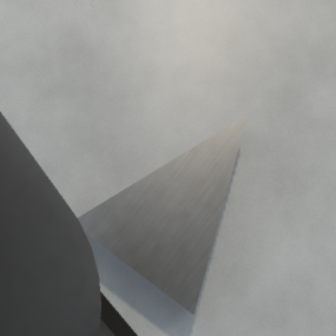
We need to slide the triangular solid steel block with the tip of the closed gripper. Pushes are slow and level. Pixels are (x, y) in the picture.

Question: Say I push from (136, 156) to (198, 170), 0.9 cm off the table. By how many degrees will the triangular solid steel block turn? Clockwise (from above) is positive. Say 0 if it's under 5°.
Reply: 26

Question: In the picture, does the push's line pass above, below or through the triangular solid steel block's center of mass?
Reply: Above it

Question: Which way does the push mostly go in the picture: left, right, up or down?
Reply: right
